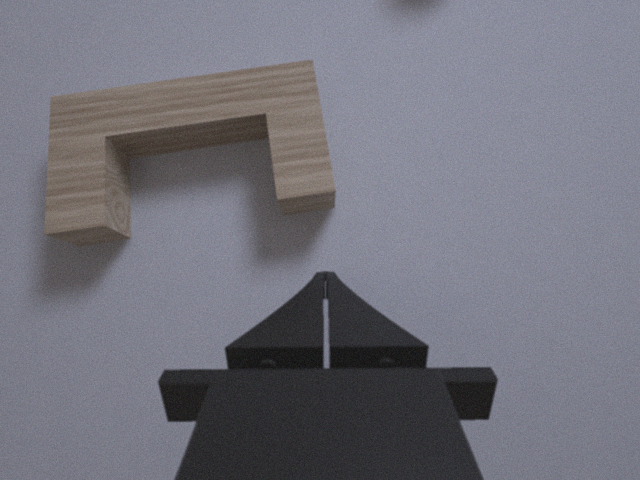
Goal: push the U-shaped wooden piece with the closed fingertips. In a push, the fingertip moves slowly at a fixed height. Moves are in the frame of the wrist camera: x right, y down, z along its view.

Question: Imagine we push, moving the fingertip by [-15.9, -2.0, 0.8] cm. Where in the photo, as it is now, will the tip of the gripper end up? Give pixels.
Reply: [22, 236]

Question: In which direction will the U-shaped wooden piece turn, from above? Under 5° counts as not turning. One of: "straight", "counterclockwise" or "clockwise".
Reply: straight
